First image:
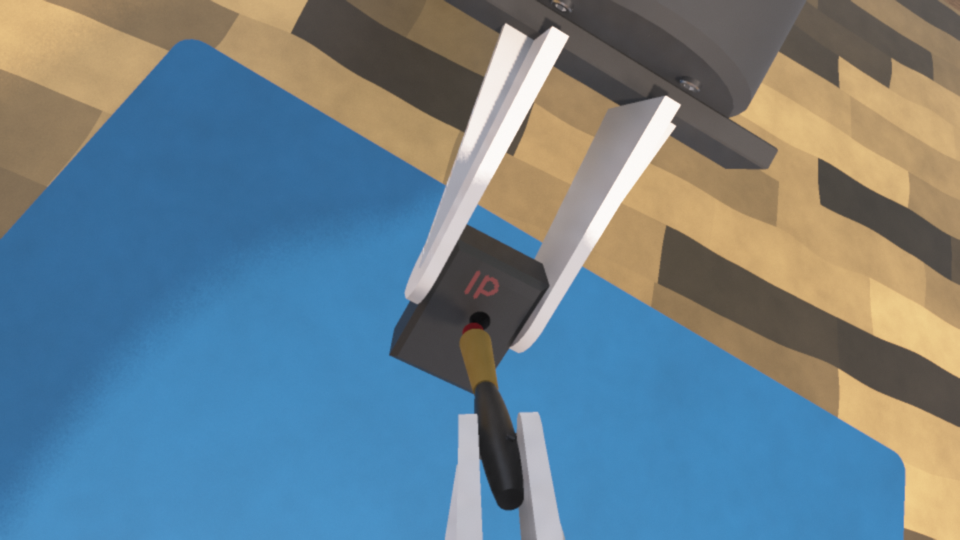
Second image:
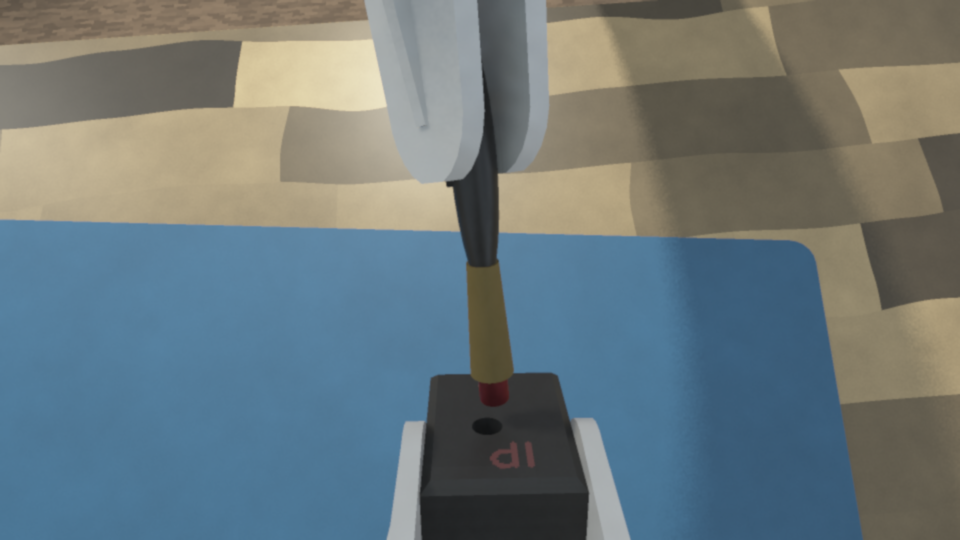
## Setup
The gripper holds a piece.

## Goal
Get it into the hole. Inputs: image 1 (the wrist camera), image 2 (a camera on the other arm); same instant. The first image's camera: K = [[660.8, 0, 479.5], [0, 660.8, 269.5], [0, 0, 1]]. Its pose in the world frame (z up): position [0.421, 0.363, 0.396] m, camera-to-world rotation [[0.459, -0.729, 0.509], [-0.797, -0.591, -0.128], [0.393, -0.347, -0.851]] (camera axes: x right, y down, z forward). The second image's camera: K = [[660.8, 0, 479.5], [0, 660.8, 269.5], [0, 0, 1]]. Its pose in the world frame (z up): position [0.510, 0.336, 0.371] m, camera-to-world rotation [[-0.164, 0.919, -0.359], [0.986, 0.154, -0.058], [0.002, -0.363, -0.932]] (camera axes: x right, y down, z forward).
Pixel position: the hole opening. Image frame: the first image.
(479, 321)
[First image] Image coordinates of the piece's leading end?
(472, 331)
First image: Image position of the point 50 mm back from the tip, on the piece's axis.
(504, 473)
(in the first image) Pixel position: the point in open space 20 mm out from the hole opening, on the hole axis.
(482, 363)
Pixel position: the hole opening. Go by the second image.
(487, 426)
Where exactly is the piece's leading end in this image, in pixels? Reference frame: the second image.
(494, 398)
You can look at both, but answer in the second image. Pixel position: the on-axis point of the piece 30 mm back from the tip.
(479, 232)
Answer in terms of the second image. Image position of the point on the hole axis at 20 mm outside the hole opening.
(486, 319)
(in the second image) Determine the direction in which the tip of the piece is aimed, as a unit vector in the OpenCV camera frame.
[0.08, 0.92, 0.38]
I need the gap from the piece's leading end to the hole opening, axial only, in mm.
4.6 mm
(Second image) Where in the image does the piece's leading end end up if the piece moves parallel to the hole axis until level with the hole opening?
(494, 421)
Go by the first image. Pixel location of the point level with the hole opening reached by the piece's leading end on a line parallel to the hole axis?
(472, 322)
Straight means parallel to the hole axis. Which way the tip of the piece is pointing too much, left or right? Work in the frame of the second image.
It points too much to the right.
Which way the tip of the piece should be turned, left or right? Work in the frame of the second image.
It should be turned to the left.
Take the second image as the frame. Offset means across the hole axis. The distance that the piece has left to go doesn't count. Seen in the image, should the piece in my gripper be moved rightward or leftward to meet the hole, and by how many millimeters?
Leftward, 1.3 mm
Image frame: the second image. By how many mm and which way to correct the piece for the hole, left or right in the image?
1.3 mm left
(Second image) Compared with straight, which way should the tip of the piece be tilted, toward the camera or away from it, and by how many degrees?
Toward the camera, 2°
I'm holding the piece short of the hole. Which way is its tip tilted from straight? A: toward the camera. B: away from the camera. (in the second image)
B
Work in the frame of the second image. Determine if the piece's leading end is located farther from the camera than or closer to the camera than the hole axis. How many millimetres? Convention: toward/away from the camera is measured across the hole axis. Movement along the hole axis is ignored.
farther, 1.3 mm
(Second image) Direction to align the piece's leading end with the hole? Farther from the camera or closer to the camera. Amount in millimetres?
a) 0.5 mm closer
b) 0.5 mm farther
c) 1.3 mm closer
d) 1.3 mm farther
c
